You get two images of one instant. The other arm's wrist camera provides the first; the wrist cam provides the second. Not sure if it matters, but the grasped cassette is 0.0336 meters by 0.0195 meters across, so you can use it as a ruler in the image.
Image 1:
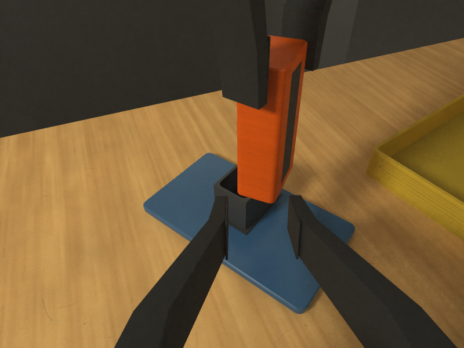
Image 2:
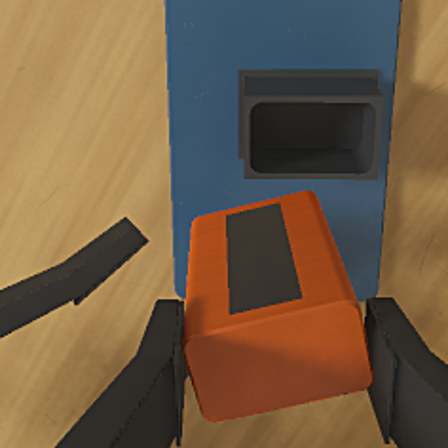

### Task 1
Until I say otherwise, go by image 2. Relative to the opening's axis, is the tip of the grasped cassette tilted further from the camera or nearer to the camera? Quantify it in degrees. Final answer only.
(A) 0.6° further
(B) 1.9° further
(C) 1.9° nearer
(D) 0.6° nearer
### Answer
B
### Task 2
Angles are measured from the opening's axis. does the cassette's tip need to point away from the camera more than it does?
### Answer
no
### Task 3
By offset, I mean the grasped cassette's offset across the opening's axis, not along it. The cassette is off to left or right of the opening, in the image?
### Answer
Left
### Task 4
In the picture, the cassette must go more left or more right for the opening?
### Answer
More right
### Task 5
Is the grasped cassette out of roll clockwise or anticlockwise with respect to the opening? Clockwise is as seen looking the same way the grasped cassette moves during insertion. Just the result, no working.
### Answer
Anticlockwise
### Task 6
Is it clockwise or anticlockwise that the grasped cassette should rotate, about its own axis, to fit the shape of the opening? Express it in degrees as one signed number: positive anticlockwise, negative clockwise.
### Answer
-13.8
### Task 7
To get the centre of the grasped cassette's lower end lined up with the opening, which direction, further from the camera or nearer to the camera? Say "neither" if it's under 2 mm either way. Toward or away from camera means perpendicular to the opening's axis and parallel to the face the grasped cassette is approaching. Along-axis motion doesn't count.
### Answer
Nearer
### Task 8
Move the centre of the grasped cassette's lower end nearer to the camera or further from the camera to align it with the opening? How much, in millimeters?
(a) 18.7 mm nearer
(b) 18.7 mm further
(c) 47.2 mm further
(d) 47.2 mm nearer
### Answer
a
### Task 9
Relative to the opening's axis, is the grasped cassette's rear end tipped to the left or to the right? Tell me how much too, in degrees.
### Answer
Right, 2.9°
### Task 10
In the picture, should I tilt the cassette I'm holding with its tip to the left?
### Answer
No
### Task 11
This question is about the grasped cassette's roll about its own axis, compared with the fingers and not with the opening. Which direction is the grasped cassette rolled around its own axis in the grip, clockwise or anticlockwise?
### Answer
Anticlockwise
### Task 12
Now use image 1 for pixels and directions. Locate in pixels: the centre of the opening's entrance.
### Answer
(248, 175)
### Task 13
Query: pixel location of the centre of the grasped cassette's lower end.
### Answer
(266, 178)
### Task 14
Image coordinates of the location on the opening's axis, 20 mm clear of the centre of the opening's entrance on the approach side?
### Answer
(249, 149)
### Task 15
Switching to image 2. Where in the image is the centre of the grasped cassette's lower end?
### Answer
(260, 236)
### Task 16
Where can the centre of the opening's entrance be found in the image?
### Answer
(312, 138)
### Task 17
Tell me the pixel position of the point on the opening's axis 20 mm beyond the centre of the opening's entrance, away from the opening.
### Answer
(317, 160)
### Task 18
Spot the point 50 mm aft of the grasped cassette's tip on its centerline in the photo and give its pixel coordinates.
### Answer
(273, 324)
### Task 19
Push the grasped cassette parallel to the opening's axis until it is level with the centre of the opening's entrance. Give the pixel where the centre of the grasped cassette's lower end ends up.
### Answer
(259, 208)
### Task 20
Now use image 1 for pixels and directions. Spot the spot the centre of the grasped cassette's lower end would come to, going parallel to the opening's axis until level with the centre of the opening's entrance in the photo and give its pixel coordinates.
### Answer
(264, 205)
